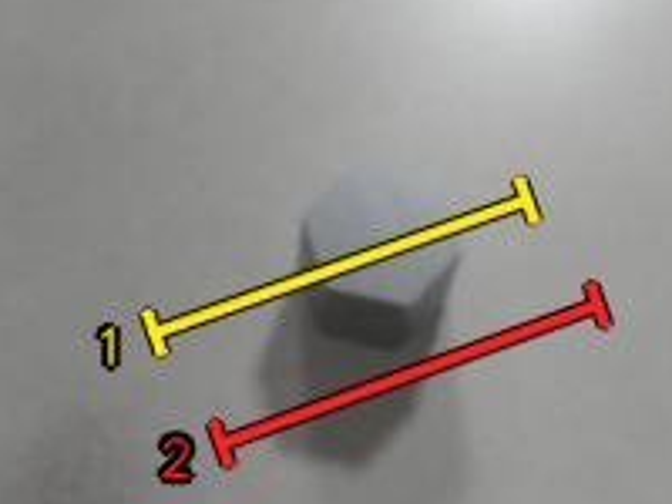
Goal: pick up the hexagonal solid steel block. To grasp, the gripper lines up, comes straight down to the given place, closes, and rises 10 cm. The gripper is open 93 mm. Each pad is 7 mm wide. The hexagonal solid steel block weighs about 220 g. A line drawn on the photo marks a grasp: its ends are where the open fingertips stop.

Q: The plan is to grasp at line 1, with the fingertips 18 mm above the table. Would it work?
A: Yes
